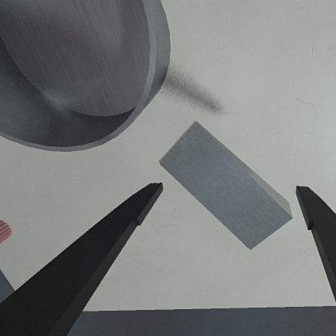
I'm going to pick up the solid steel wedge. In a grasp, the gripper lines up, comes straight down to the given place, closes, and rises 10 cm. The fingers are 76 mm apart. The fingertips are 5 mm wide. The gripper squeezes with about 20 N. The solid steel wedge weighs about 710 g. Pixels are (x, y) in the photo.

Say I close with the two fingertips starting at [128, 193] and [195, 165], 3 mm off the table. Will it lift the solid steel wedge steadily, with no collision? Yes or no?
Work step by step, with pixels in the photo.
Way in: a finger hits the solid steel wedge at [199, 168].
Answer: No
